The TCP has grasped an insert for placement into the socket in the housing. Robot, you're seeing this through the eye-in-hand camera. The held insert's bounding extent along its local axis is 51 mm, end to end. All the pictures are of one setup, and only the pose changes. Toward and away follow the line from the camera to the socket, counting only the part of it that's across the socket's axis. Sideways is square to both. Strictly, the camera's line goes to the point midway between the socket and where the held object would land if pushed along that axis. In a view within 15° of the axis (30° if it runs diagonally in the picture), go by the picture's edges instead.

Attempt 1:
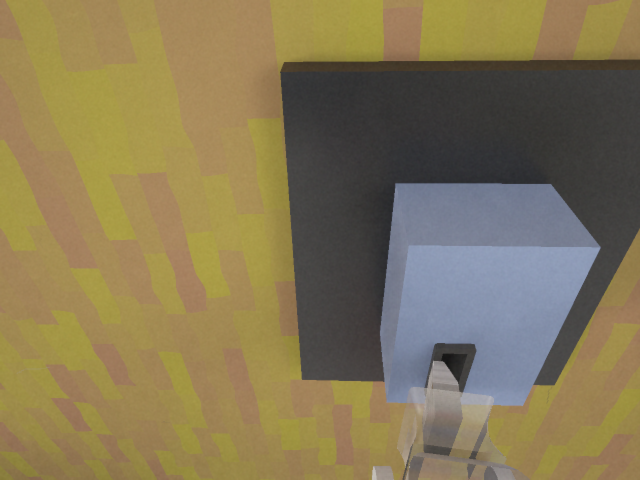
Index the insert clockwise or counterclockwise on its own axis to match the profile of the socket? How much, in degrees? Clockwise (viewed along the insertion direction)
1 degree counterclockwise
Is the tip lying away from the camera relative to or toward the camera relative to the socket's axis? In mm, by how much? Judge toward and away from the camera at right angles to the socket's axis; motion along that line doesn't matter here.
4 mm toward
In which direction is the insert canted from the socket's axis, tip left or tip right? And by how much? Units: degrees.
5 degrees right
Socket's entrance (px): [449, 374]

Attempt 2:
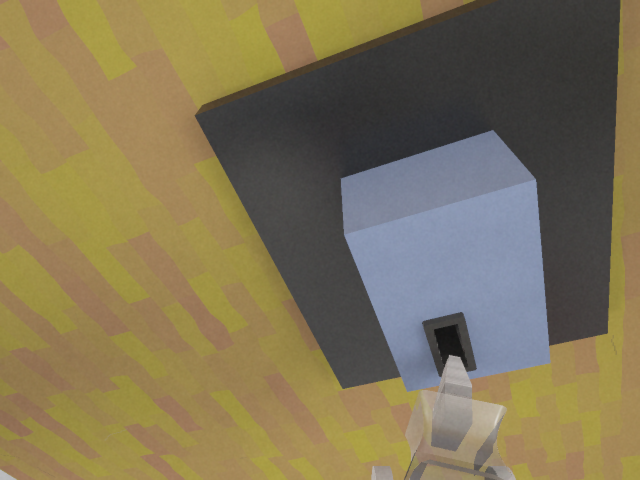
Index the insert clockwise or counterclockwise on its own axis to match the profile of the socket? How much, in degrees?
20 degrees counterclockwise
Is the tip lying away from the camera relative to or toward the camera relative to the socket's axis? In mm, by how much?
2 mm away
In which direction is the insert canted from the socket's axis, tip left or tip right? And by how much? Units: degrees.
15 degrees right
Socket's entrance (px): [451, 349]

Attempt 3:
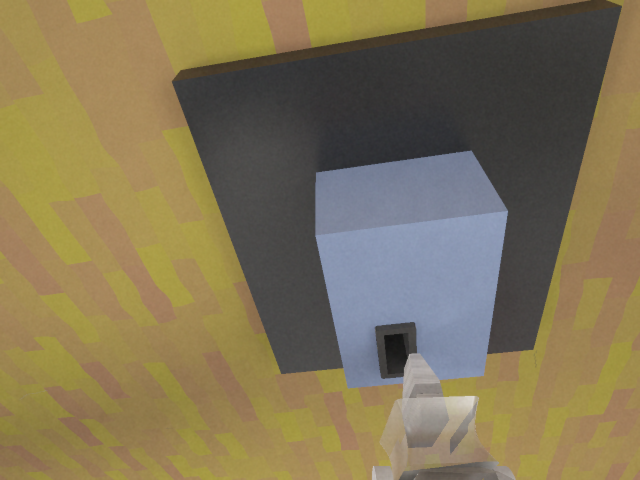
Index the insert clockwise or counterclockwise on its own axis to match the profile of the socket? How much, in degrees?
11 degrees counterclockwise
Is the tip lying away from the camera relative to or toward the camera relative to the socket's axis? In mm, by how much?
2 mm toward
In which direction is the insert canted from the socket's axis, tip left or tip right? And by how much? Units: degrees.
1 degree left
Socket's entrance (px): [397, 354]

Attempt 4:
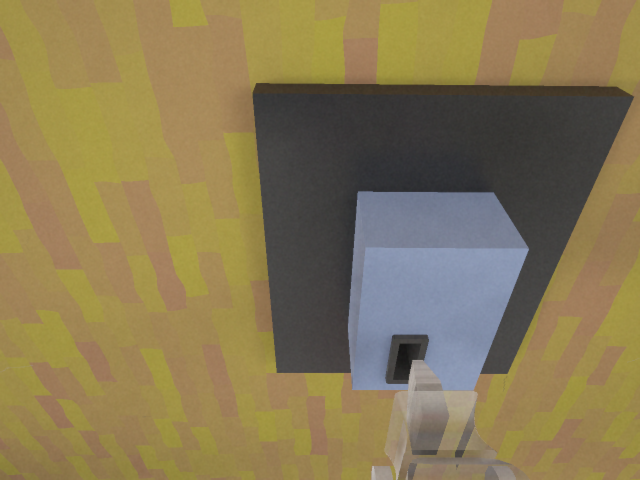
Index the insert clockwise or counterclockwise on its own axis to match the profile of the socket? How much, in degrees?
1 degree clockwise
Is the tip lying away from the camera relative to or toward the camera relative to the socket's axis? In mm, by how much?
12 mm toward
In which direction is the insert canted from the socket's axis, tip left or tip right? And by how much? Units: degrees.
0 degrees
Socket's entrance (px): [406, 362]

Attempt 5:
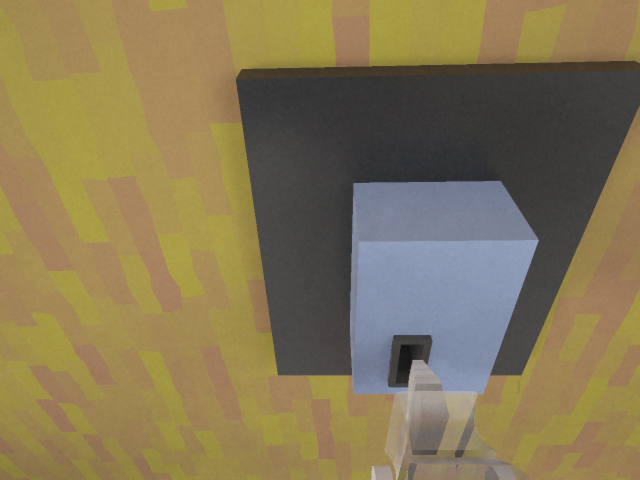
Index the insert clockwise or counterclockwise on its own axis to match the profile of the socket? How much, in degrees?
1 degree counterclockwise
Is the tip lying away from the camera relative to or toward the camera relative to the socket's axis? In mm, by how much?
5 mm toward
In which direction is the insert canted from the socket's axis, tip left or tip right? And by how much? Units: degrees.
1 degree left
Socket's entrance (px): [409, 364]

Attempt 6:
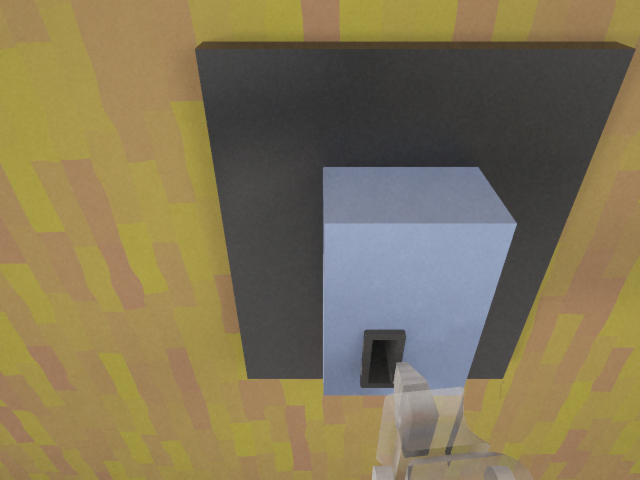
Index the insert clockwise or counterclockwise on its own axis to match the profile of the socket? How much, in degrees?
0 degrees
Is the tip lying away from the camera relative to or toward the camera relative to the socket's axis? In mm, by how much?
5 mm away
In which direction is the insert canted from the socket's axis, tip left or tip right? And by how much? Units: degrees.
6 degrees left
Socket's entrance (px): [382, 362]

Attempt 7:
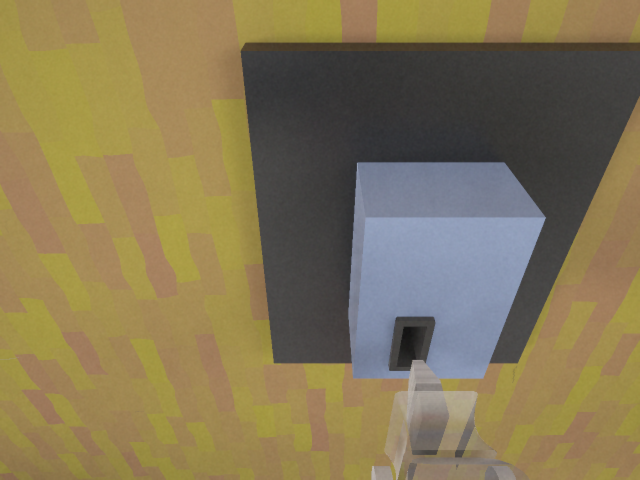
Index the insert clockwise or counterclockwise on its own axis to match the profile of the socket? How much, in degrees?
0 degrees
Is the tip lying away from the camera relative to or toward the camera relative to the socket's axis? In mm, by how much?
0 mm
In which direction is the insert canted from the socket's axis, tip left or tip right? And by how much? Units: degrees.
0 degrees
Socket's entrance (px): [411, 347]

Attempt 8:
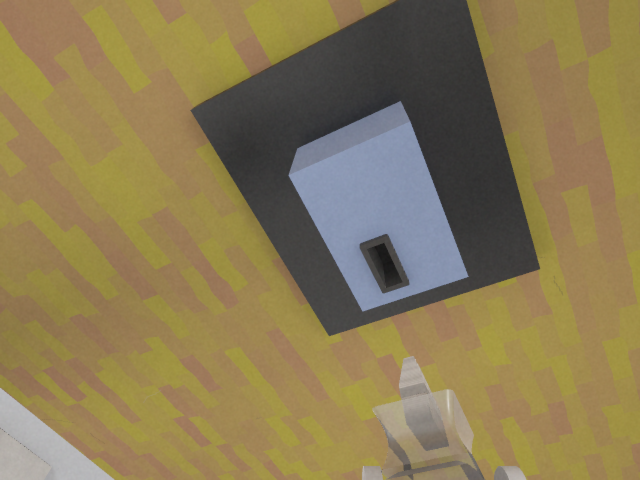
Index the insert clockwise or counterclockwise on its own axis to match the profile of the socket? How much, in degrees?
2 degrees counterclockwise
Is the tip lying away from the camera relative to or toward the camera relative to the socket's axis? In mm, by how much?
4 mm away
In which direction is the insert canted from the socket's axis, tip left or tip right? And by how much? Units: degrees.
3 degrees left
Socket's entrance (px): [385, 266]
